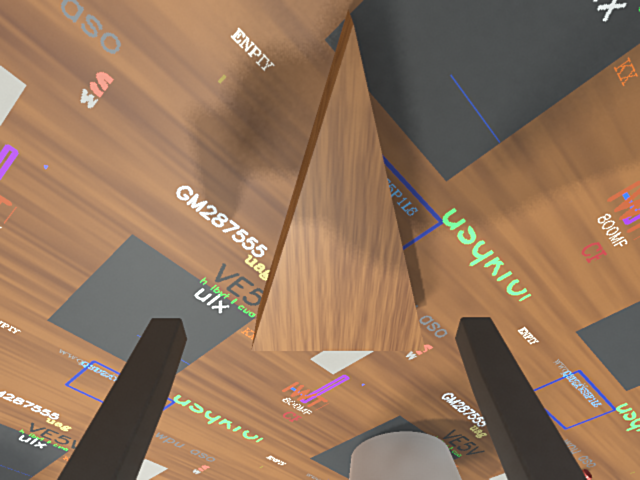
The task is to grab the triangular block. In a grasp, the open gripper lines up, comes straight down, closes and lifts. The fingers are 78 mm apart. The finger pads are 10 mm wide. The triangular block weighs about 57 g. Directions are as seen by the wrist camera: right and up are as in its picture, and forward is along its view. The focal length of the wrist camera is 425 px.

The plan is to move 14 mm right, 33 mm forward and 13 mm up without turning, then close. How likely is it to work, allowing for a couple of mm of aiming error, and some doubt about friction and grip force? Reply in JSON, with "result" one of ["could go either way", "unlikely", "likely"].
{"result": "likely"}

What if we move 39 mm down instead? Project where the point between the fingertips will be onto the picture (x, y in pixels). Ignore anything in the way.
[321, 466]

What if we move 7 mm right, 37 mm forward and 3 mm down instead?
[339, 317]

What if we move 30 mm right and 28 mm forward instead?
[405, 311]

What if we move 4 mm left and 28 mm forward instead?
[308, 312]
